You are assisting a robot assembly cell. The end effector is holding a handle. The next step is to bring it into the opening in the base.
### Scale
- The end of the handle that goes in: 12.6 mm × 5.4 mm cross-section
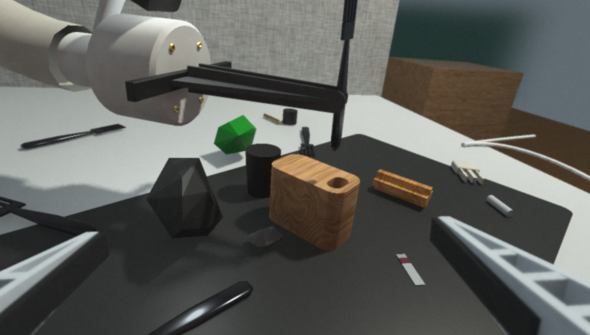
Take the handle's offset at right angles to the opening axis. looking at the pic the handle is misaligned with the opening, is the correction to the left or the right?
to the right

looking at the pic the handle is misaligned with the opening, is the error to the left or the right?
to the left

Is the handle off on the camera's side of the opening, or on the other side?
the other side

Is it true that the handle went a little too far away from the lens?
Yes

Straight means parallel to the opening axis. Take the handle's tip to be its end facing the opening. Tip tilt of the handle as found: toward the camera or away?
As found, the tip is tilted 3.1° away from the camera.

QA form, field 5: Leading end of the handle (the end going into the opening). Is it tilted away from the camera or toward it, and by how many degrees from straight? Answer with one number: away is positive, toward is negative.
3.1°

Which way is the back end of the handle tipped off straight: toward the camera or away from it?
The back end is tipped toward the camera.
